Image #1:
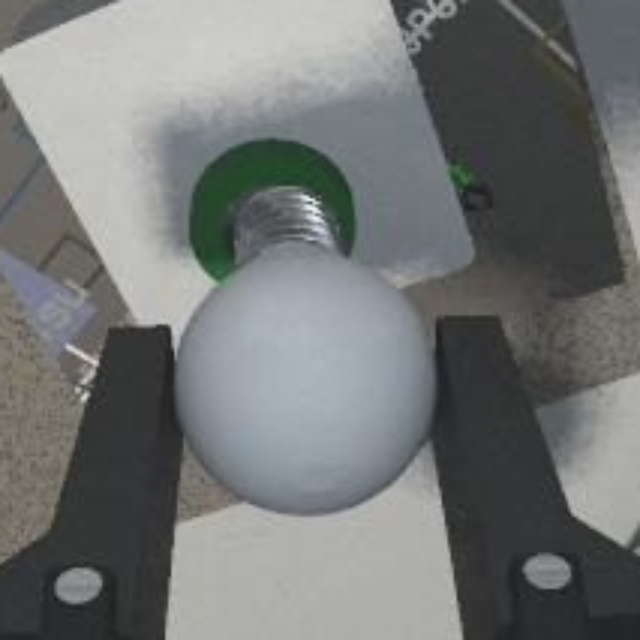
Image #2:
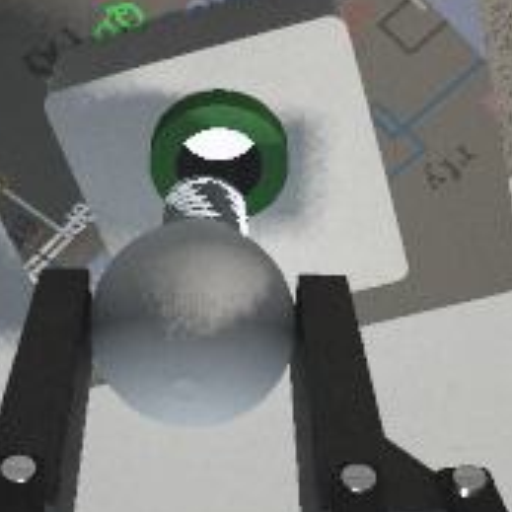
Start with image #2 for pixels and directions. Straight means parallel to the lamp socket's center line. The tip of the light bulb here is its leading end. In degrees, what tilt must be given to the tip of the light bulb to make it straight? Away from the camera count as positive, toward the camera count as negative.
-3°
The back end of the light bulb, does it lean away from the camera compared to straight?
No
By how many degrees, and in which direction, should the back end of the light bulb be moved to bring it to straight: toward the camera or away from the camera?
3°, away from the camera
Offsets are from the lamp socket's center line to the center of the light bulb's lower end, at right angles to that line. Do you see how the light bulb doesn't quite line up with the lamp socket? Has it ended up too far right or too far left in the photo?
It's ended up too far left.
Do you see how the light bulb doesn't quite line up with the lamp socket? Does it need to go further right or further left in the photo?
It needs to go further right.
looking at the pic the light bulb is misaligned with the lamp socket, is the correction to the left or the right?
to the right
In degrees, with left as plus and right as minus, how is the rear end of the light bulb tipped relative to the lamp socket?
+3°
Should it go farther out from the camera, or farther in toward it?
Farther in toward the camera, 5.1 mm.
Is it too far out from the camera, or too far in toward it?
Too far out from the camera, 5.1 mm.
